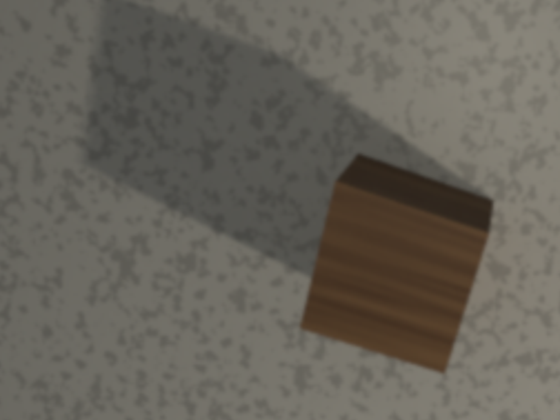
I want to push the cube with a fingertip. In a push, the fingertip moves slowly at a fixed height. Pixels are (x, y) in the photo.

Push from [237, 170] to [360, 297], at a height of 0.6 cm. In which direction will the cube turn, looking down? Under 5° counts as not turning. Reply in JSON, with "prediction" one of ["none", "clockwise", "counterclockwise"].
{"prediction": "counterclockwise"}
